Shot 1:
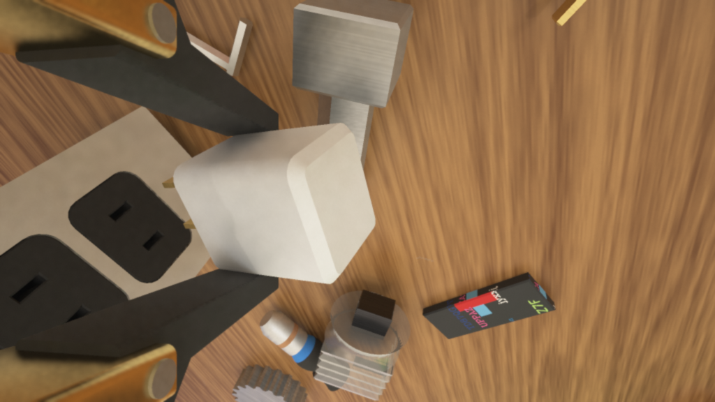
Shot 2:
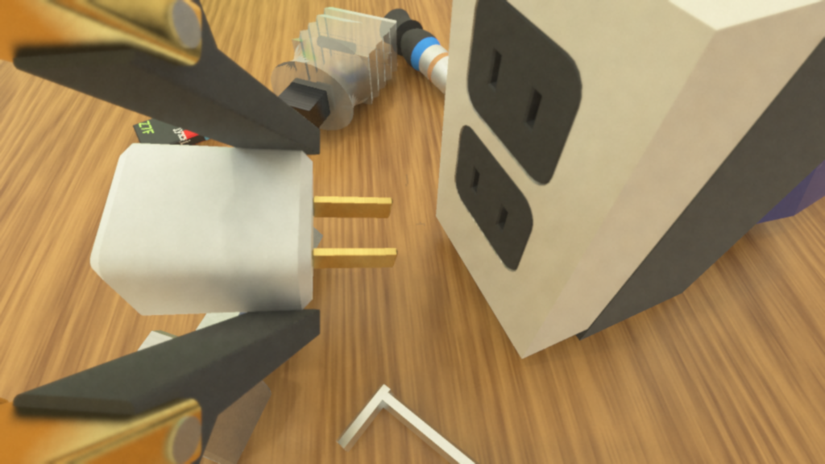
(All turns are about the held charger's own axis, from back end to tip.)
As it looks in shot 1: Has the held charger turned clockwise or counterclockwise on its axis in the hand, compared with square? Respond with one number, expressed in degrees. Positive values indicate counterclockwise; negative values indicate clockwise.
30
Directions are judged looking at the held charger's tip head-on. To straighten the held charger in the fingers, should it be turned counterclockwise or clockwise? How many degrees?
counterclockwise, 30°
